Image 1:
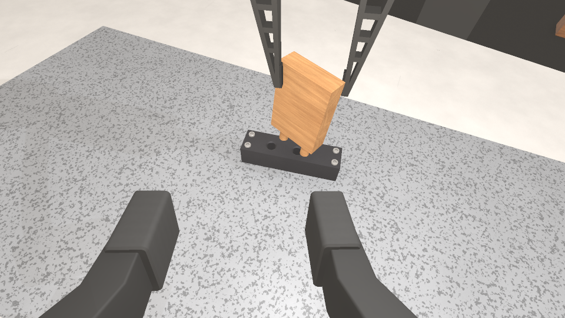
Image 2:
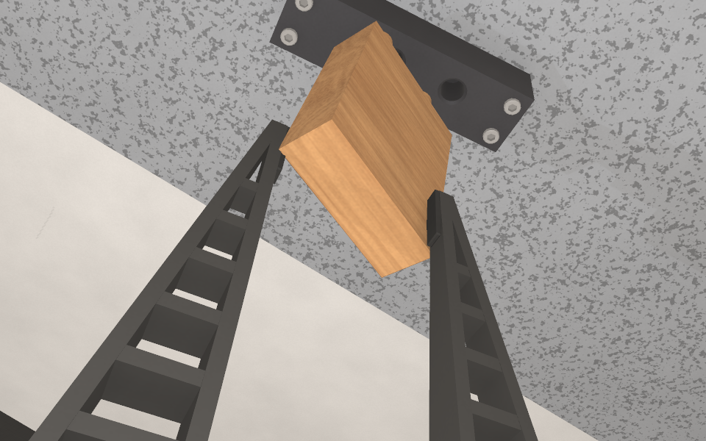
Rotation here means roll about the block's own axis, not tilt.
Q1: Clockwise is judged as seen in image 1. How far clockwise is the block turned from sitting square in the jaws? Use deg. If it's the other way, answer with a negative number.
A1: 29.3
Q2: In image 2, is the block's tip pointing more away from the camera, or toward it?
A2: Away
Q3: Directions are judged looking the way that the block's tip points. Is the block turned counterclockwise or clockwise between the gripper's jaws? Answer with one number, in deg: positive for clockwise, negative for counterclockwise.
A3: 29.3
